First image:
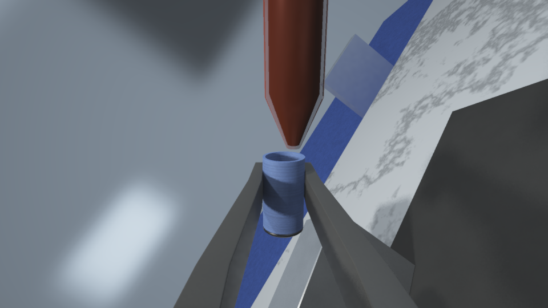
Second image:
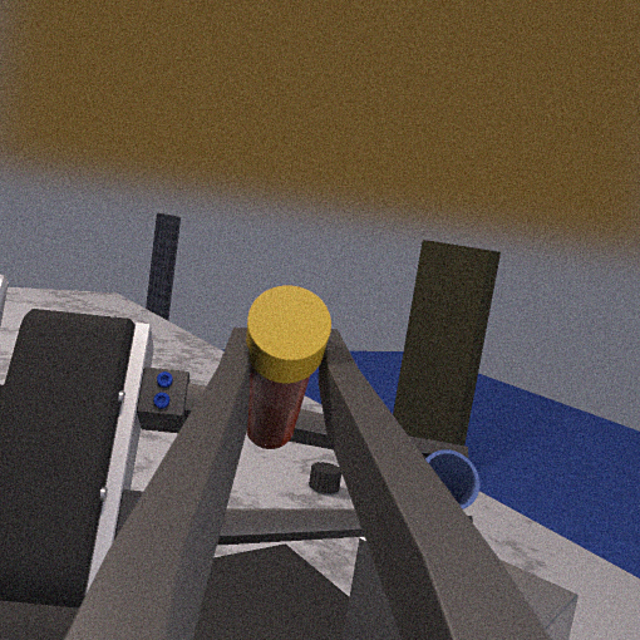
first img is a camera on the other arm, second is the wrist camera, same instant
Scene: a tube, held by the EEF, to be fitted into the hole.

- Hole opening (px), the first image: (283, 156)
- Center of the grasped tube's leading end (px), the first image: (293, 147)
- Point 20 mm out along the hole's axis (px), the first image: (284, 115)
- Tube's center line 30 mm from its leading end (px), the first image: (295, 24)
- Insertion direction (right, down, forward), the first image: [0.00, 0.97, 0.25]
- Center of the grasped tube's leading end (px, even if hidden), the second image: (266, 439)
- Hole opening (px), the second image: (450, 479)
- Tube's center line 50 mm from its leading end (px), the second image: (279, 376)
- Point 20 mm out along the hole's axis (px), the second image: (474, 463)
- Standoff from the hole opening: 20 mm
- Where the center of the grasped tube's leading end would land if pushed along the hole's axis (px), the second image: (258, 457)
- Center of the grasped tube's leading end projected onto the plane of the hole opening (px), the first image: (292, 218)

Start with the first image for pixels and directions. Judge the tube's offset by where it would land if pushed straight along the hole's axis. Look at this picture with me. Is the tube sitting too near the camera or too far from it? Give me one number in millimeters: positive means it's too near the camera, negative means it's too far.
+67 mm

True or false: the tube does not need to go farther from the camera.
False

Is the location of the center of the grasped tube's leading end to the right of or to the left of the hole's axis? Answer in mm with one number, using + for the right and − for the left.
+3

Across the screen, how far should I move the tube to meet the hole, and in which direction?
3 mm to the left

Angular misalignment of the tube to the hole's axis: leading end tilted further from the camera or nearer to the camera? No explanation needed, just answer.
Further

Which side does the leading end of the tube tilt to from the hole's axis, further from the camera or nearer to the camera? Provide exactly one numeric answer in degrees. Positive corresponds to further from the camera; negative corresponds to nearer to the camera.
+5

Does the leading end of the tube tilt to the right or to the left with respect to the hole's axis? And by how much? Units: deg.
0 degrees

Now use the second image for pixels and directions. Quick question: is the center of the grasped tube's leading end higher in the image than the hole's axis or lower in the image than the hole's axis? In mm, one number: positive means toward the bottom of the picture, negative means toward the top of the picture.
-5

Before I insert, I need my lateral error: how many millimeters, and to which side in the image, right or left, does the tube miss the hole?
67 mm, left

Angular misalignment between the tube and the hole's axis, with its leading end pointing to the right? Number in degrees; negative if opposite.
+5
